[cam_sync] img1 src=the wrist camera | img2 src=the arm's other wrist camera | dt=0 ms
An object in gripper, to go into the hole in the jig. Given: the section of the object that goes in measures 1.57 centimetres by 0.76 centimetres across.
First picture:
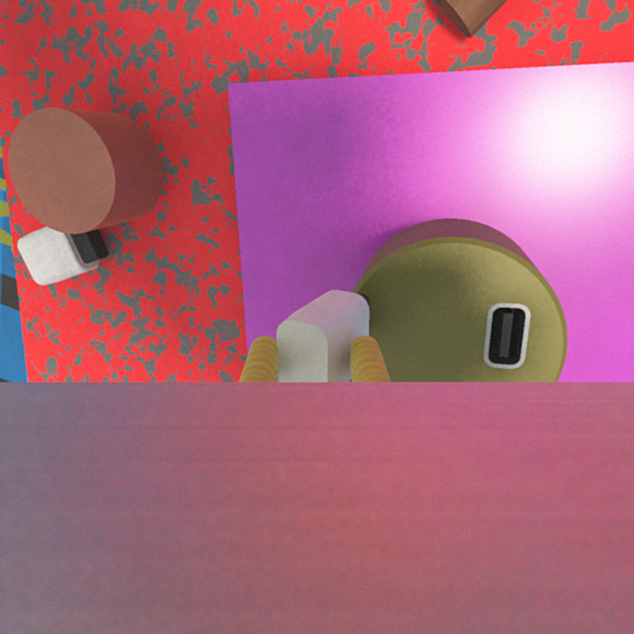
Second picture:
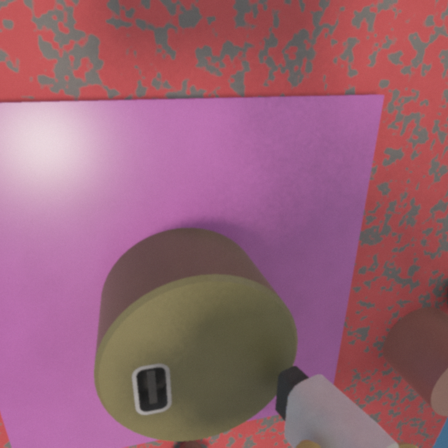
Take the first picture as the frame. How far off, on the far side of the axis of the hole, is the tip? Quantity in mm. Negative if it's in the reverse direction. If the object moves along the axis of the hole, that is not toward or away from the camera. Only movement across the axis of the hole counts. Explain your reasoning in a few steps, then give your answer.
The first picture: tip at (356, 319), hole at (506, 336)
The second picture: tip at (285, 388), hole at (152, 389)
Let g be the gap along the axis, d the offset away from the first picture's camera, and s the offset to the right in the first picture
s ≈ -39.6 mm
In the first picture it looks -15.9 mm out along the axis: 0.38 g + 0.86 d + 0.34 s = -15.9
In the second picture it looks 6.5 mm out along the axis: 0.73 g - 0.68 d + 0.01 s = 6.5
Solving: g = 4.8 mm, d = -5.0 mm
Final answer: -5.0
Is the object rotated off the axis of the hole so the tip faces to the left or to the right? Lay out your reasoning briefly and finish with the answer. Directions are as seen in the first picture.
Tip at (356, 319)
30 mm back along its center line: (302, 363)
If it were straight, that would be at (336, 365)
The difference has a component of 35.2 px to the left
At about 4.4 px/mm, that's 35.2 / 4.4 = 8.0 mm
Its back end leans asin(8.0 / 30) = 15° that way, so its tip points to the right
Final answer: right
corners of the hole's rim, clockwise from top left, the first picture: (493, 306), (526, 308), (519, 365), (487, 363)
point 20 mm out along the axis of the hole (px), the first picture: (517, 367)
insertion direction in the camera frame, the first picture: [0.23, -0.33, 0.92]
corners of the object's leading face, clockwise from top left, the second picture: (277, 372), (297, 363), (293, 402), (274, 412)
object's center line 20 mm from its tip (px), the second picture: (339, 443)
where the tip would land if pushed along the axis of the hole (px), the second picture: (279, 376)
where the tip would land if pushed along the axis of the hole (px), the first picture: (359, 314)
